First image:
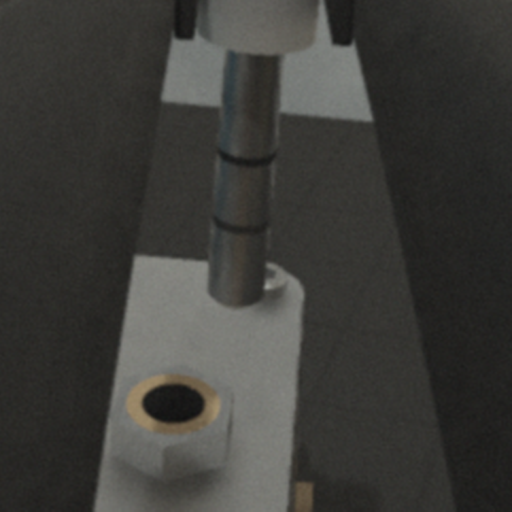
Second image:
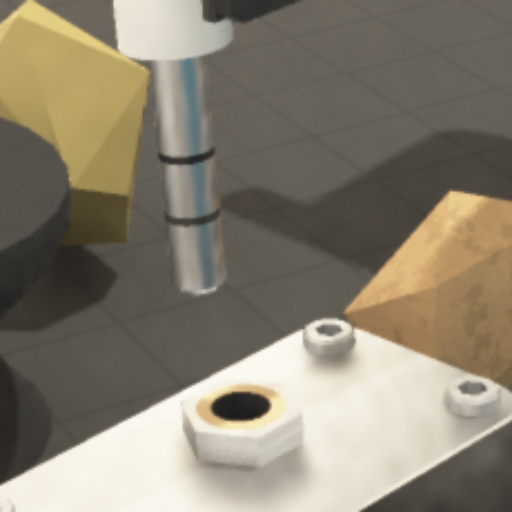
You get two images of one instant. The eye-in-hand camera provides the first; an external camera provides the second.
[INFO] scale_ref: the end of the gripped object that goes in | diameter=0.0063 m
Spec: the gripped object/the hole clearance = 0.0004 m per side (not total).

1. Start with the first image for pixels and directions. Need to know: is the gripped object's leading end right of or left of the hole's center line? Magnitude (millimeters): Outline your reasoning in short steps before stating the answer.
Tip at (234, 298), hole at (173, 403)
Gap along the axis ≈ 13.4 mm
Pushed straight in, it lands at (231, 413)
Its miss has a component of 57.9 px right
Scale that way ≈ 9.06 px/mm
Offset = 57.9 / 9.06 = 6.4 mm
So: 6.4 mm right

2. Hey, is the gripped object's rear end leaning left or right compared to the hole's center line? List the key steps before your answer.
Tip at (234, 298)
30 mm back along its center line: (256, 32)
If it were straight, that would be at (243, 30)
The difference has a component of 12.7 px right
At about 9.44 px/mm, that's 12.7 / 9.44 = 1.3 mm
Its rear end leans asin(1.3 / 30) = 2° that way, so its tip points left
So: Right

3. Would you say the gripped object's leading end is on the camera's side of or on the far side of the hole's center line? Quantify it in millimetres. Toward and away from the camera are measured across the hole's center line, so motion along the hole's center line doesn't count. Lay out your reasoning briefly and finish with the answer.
The first image: tip at (234, 298), hole at (173, 403)
The second image: tip at (199, 286), hole at (240, 406)
Let g be the gap along the axis, d the offset away from the first image's camera, and s the offset to the right in the first image
s ≈ 6.4 mm
In the first image it looks 10.2 mm out along the axis: 0.83 g + 0.56 d - 0.01 s = 10.2
In the second image it looks 14.2 mm out along the axis: 0.87 g - 0.38 d + 0.33 s = 14.2
Solving: g = 13.3 mm, d = -1.4 mm
So: 1.4 mm to the camera's side

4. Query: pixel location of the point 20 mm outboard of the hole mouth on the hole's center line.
(178, 231)

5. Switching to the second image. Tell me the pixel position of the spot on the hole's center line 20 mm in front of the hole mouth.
(231, 253)

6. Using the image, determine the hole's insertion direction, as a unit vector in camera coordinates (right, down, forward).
[0.11, 0.91, 0.41]

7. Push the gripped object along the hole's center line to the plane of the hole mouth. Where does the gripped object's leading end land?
(206, 386)
